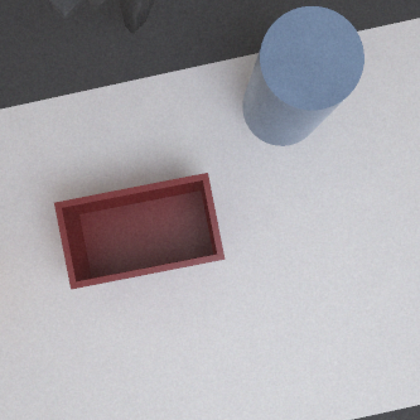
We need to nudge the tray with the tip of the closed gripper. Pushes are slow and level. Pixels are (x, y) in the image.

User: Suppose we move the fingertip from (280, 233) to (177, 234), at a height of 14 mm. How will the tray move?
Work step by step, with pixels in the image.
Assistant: In the image, it goes mostly left.
The center of mass is at (143, 233).
The push's line passes through the center of mass.
Pushing left, through the center of mass, slides it with almost no turn.
Answer: It slides along with almost no turn.
